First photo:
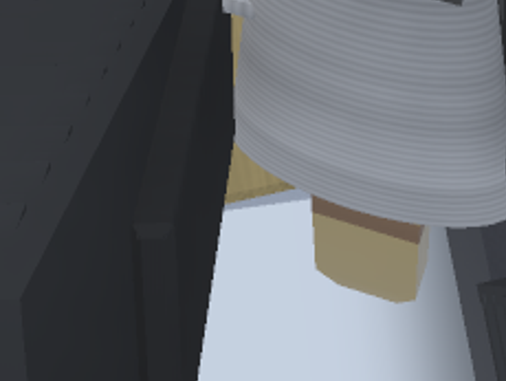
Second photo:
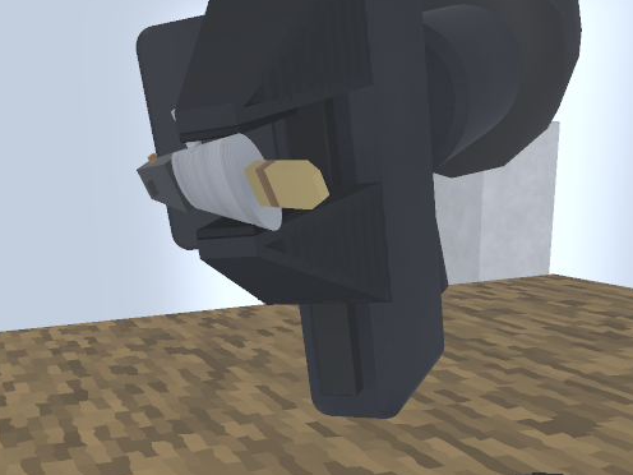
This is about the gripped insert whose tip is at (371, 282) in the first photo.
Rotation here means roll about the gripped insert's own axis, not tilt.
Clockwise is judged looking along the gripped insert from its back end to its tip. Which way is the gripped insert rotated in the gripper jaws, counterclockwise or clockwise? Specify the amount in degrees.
18 degrees clockwise
